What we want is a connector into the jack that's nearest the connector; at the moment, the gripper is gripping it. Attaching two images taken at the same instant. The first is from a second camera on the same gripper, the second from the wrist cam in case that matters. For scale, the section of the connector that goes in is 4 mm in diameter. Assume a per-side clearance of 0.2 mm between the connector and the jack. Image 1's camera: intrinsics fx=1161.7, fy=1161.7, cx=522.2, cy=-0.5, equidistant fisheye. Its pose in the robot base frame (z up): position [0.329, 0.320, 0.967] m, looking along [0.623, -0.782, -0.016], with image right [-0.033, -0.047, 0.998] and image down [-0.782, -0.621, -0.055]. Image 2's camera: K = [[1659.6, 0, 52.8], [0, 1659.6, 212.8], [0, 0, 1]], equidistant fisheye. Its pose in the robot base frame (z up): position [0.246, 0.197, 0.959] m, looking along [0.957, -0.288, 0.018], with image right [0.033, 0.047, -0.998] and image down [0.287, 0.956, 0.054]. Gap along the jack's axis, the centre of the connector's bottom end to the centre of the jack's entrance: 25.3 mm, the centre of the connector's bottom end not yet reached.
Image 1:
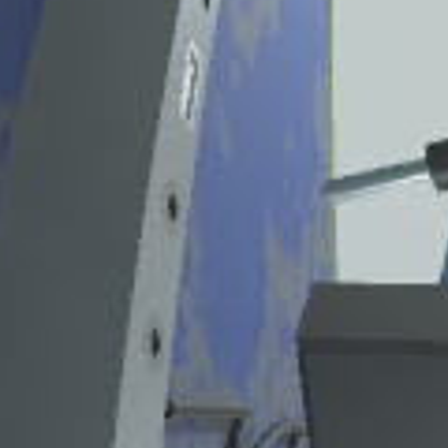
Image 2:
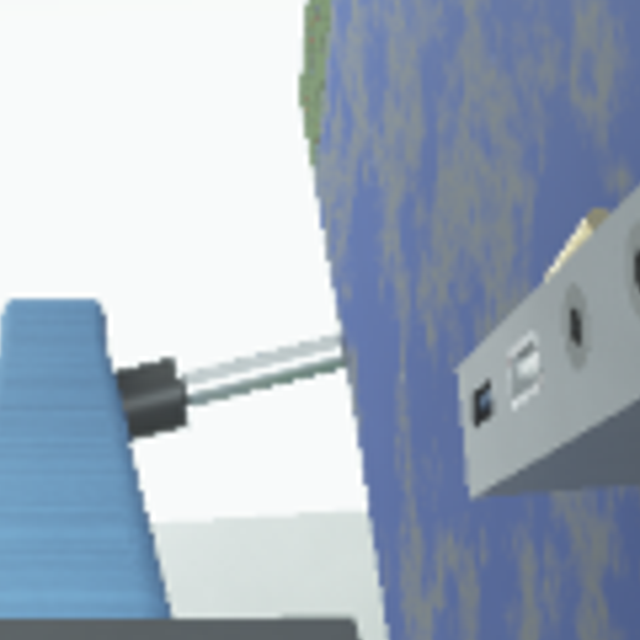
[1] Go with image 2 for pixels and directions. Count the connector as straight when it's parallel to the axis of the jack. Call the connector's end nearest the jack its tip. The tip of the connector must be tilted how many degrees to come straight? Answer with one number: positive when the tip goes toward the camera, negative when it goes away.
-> -5°
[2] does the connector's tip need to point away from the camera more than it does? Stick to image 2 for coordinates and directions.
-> yes
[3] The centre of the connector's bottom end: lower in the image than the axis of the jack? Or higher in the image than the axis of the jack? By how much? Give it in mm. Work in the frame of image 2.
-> 0.8 mm lower
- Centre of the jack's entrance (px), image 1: (172, 206)
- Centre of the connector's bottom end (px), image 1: (324, 193)
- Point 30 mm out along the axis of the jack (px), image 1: (354, 201)
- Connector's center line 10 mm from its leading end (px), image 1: (384, 179)
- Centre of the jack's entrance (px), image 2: (575, 326)
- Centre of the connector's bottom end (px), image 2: (346, 349)
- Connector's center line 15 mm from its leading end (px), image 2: (209, 384)
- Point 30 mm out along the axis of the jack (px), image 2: (303, 344)
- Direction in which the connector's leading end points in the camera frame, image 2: [0.97, -0.25, -0.08]
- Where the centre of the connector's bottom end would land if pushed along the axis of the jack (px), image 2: (573, 334)
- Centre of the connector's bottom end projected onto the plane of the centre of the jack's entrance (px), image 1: (172, 197)
